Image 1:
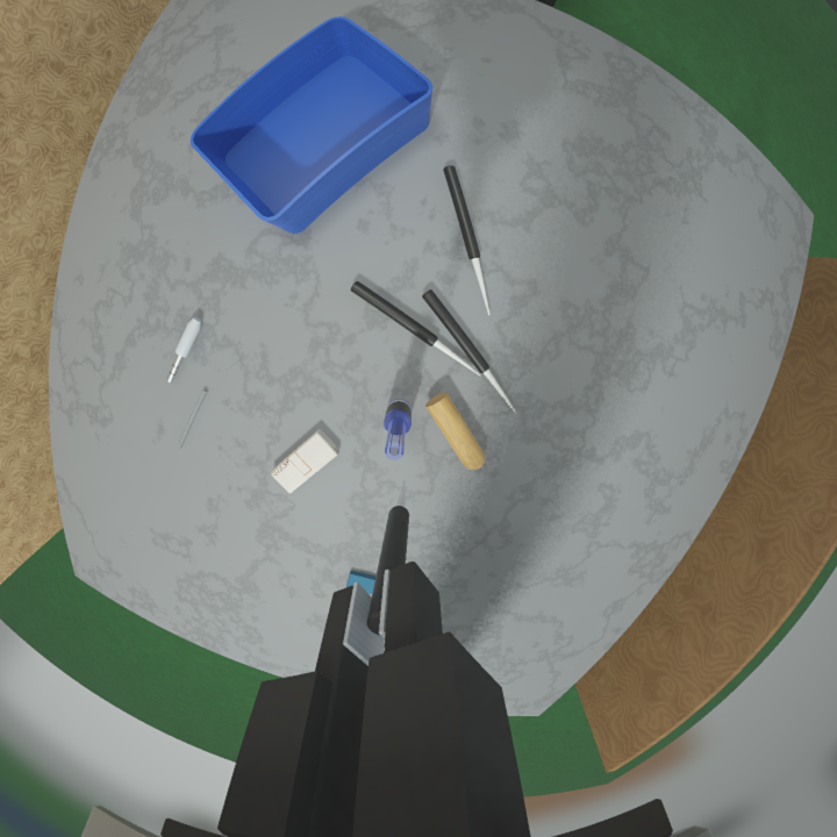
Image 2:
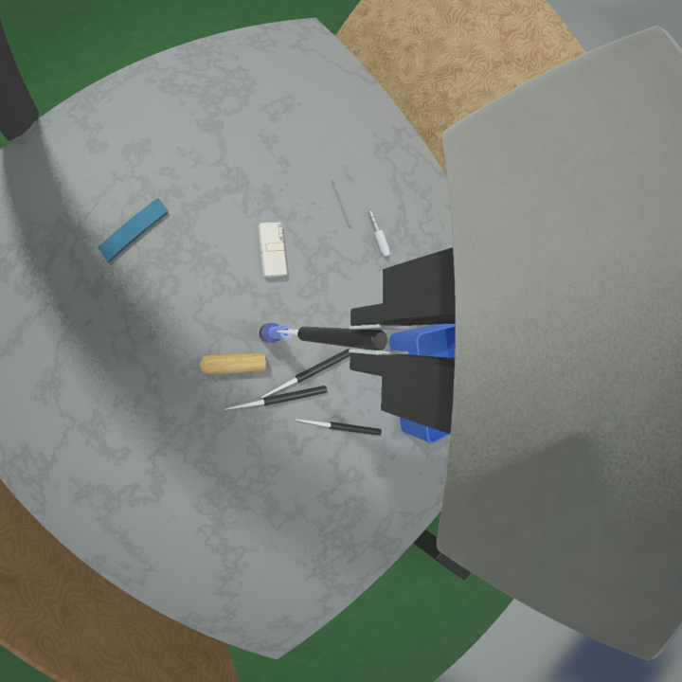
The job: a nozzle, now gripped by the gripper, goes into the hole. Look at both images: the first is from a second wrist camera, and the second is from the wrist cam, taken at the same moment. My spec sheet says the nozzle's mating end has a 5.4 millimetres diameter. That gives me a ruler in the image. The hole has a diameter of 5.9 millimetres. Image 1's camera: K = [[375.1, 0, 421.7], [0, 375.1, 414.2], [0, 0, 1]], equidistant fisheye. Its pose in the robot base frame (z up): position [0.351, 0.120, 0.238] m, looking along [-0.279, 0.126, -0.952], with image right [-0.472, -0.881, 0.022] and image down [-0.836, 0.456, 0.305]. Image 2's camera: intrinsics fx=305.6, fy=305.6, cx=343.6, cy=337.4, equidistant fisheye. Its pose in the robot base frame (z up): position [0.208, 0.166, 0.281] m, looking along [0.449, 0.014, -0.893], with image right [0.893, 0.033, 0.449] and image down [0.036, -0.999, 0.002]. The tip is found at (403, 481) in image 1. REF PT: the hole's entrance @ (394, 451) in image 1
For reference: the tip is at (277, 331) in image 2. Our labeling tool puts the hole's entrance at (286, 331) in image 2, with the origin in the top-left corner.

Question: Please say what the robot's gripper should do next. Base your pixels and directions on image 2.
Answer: Tilt the nozzle's rear end 7.6° left and 2.8° up in the image, pivoting on its tip. Move the nozzle 12.1 mm right. Then guide it straight in.
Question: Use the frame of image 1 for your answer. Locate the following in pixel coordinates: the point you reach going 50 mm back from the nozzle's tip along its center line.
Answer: (398, 519)
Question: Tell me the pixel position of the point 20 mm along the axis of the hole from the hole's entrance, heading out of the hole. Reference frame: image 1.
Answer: (392, 465)
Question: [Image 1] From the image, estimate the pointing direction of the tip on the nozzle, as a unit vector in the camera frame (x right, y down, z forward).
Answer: [0.00, -0.17, 0.99]
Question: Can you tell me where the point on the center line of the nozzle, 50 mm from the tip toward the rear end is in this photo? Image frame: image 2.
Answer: (307, 334)
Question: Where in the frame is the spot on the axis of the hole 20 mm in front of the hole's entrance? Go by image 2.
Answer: (293, 331)
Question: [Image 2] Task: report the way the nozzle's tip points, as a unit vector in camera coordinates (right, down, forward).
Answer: [-0.56, -0.05, 0.82]
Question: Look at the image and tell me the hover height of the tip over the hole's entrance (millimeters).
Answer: 18.1 mm
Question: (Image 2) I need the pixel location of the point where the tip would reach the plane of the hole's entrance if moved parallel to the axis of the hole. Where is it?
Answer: (272, 331)
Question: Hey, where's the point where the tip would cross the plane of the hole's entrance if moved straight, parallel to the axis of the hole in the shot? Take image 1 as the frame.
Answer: (404, 467)
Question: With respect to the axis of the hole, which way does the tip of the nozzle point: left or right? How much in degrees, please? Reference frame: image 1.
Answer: right, 2.2°
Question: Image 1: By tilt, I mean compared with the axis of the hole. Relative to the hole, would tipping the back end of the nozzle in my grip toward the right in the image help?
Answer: Yes
